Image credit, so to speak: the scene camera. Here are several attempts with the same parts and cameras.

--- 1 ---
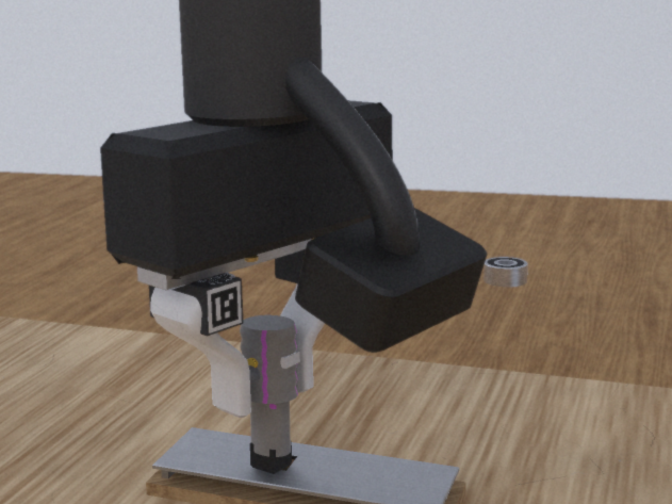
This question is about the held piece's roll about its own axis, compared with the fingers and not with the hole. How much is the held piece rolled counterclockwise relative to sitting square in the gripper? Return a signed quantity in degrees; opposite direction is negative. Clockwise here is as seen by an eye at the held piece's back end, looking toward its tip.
9
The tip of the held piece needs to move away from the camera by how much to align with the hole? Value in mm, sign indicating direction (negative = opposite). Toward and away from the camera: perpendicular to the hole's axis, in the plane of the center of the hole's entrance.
5.2
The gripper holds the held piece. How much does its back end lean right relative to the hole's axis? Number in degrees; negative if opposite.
1
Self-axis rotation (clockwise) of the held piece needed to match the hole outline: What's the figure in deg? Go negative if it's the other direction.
-16
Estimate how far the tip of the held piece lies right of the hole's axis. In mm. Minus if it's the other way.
-2.1
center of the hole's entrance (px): x=276, y=461
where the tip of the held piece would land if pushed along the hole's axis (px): x=271, y=467

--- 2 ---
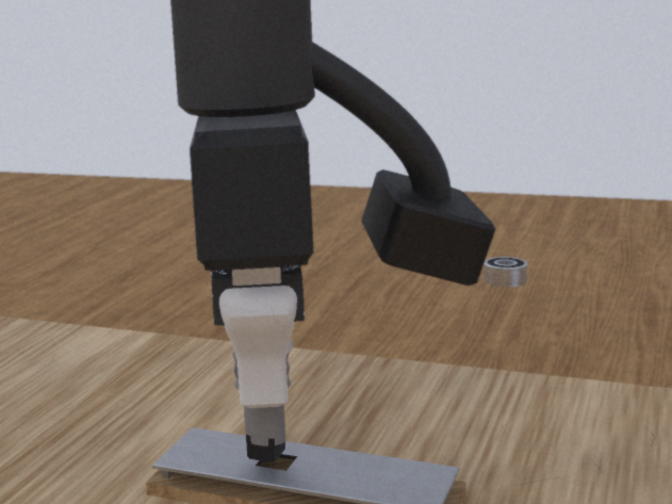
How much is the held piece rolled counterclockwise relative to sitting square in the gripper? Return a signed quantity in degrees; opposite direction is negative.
-24
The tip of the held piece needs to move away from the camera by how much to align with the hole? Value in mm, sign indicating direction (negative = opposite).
1.3
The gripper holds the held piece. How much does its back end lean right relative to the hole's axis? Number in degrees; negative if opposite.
-1
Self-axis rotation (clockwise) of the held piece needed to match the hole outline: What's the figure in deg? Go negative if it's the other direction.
-2
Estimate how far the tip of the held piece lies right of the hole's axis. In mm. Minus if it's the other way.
-3.7
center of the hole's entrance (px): x=276, y=461
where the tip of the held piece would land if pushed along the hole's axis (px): x=266, y=462
